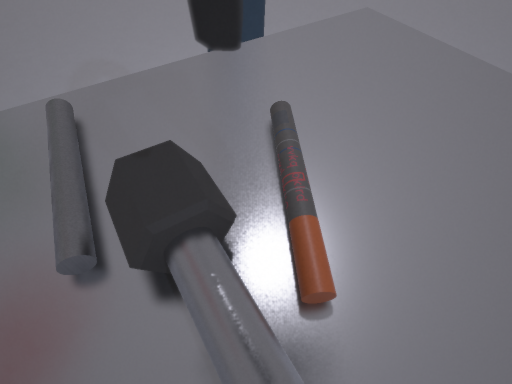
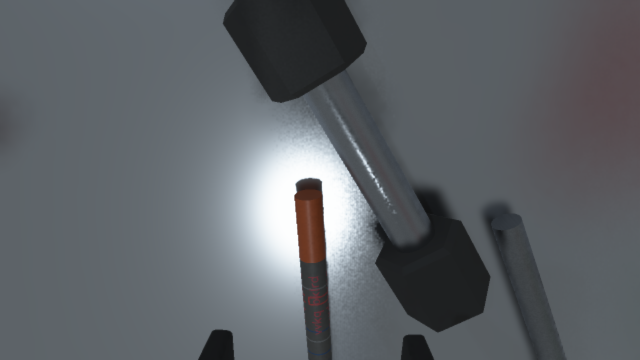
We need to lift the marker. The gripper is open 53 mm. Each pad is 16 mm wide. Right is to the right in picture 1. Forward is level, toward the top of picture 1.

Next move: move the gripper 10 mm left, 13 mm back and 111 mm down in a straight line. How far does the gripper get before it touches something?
About 88 mm
